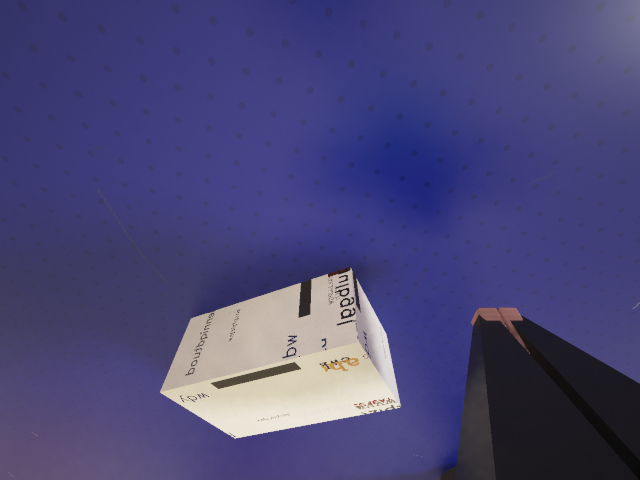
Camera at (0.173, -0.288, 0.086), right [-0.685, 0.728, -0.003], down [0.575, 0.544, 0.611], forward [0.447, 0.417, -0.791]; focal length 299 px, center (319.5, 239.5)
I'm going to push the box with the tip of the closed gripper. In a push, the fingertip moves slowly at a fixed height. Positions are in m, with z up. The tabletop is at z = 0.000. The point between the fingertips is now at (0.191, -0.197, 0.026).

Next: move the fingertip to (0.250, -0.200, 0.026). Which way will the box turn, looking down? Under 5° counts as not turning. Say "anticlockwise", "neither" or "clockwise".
clockwise

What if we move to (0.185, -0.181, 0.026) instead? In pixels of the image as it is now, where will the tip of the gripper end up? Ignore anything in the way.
(535, 326)

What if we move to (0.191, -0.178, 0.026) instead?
(519, 338)

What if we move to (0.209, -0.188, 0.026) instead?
(458, 349)

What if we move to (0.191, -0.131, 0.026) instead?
(572, 386)

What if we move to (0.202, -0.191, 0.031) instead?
(480, 351)
